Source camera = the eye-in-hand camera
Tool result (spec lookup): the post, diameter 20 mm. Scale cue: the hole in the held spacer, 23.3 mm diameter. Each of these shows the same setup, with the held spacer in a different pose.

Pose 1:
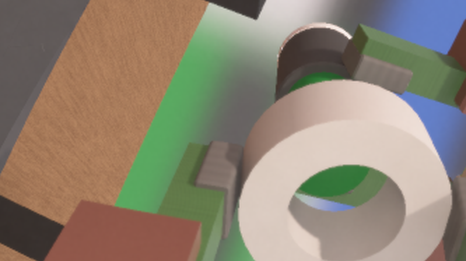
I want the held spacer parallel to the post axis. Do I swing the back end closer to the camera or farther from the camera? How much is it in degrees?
0.6 degrees closer

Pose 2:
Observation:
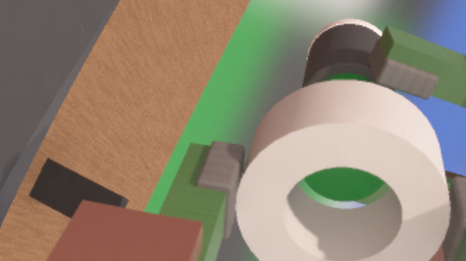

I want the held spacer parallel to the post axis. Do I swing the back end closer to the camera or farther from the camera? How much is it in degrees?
0.0 degrees

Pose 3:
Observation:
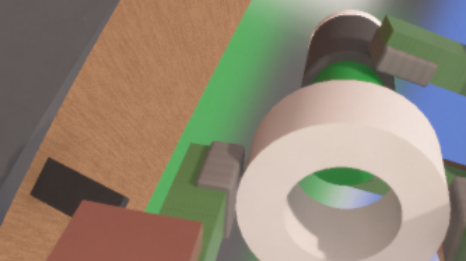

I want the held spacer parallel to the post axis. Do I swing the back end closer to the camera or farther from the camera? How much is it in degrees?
0.0 degrees

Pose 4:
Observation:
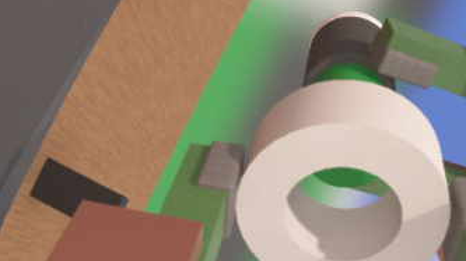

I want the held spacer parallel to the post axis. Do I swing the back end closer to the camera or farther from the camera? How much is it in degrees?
0.0 degrees

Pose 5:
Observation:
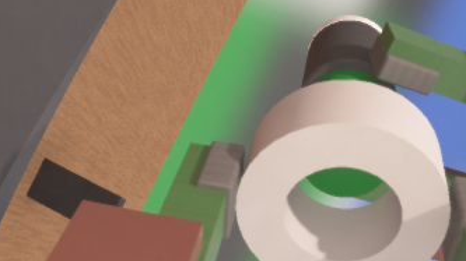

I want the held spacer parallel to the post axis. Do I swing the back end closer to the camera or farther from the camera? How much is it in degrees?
0.1 degrees farther
